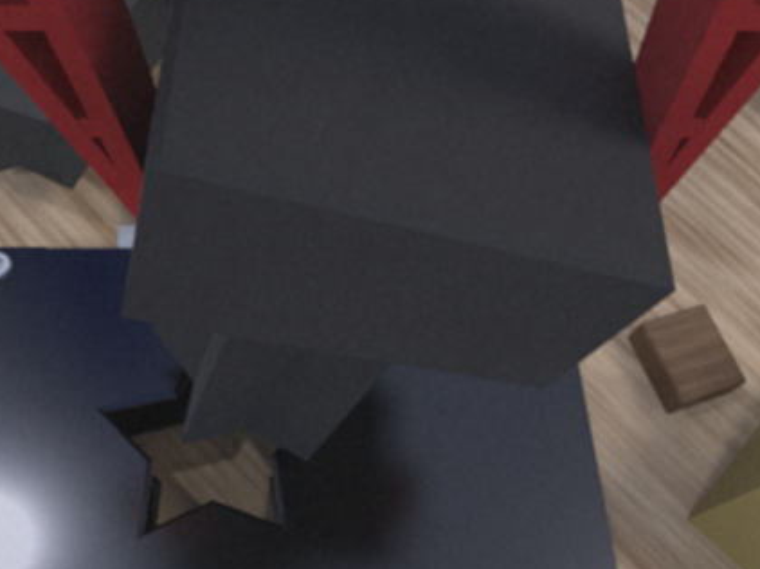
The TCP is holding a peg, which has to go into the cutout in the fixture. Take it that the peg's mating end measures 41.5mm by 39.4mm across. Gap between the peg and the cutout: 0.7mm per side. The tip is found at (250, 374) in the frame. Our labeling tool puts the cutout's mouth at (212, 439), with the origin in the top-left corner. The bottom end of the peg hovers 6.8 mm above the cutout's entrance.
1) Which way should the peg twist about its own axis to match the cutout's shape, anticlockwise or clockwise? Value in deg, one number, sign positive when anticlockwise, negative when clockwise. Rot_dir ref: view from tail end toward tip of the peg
5
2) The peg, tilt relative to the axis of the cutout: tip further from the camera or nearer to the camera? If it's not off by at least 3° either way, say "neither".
neither
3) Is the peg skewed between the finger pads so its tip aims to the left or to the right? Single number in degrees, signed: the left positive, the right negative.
21
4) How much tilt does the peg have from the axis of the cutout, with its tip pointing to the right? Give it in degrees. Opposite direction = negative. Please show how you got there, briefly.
Tip at (250, 374)
50 mm back along its center line: (320, 245)
If it were straight, that would be at (250, 248)
The difference has a component of 70.3 px to the right
At about 6.46 px/mm, that's 70.3 / 6.46 = 10.9 mm
Its tail end leans asin(10.9 / 50) = 13° that way, so its tip points to the left
Answer: -13
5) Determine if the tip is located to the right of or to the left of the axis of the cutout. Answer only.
right
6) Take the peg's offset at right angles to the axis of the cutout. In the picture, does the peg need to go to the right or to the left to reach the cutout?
It needs to go to the left.
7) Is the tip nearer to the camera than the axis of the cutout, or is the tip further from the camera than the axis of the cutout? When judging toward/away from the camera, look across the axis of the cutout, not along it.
further
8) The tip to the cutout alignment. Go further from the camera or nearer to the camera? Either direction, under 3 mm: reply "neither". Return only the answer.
nearer
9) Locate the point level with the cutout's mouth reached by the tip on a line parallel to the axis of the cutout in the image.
(250, 386)
